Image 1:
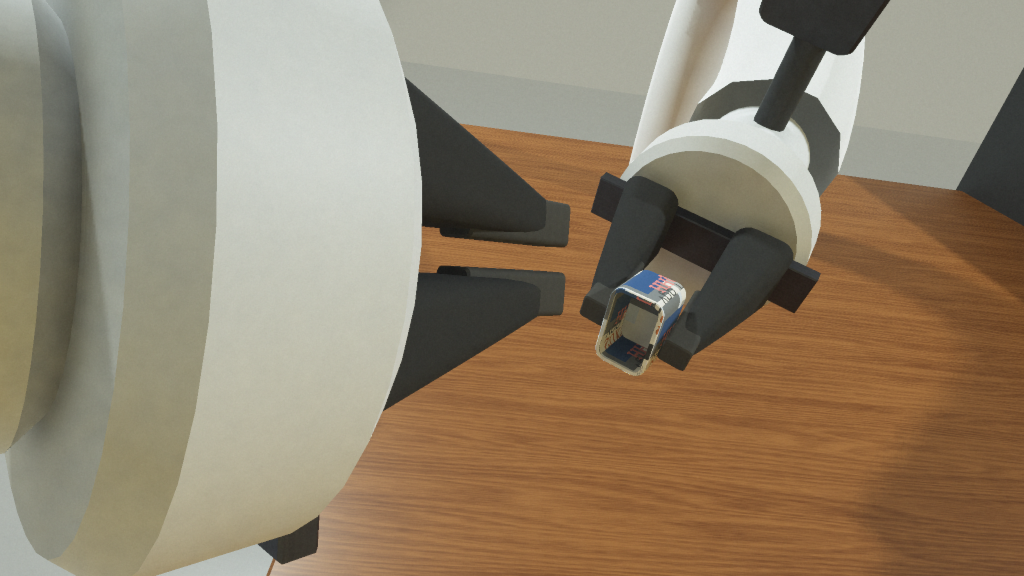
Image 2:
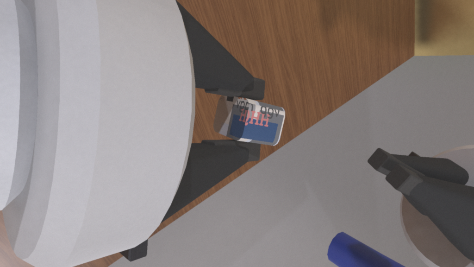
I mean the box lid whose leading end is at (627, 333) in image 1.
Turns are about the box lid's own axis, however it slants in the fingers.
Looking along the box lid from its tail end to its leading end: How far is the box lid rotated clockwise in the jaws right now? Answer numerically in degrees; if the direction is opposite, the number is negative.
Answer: 7
